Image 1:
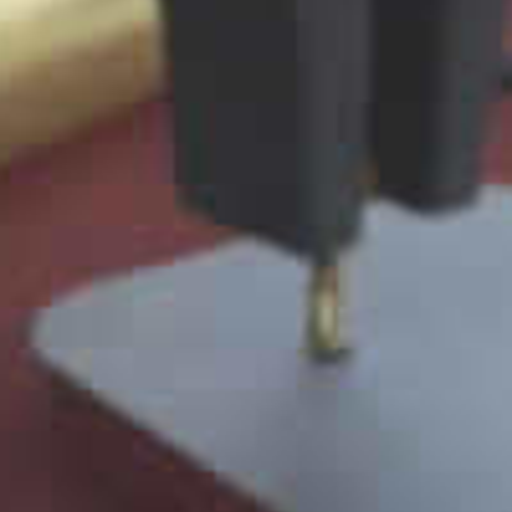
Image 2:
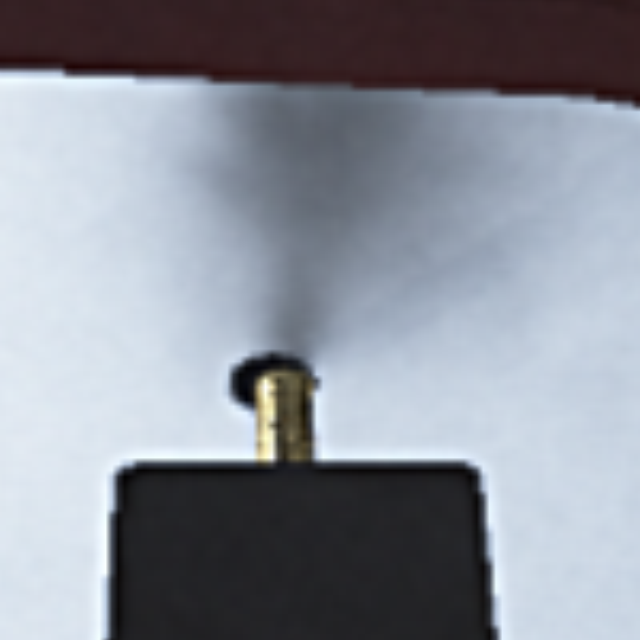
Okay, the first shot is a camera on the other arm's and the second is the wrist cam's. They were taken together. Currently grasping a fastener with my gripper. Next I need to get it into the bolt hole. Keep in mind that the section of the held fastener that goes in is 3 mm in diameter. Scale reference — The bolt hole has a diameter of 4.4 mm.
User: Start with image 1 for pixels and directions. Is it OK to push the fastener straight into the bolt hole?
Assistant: Yes. It's lined up and straight, so slide it straight in.
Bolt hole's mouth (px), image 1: [328, 351]
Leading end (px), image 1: [323, 347]
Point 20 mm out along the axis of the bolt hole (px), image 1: [338, 129]
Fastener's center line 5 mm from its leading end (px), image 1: [325, 294]
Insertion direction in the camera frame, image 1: [0.04, 0.87, 0.50]
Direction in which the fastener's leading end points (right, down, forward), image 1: [0.04, 0.86, 0.50]
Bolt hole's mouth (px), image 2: [272, 384]
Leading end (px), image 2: [285, 387]
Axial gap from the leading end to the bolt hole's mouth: 0.2 mm
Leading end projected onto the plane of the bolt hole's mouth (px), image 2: [285, 385]
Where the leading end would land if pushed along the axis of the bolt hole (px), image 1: [323, 349]
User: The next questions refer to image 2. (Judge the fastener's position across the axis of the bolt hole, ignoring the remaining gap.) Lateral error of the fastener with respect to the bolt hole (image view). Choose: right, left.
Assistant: Right
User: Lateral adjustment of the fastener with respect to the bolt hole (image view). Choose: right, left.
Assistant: Left
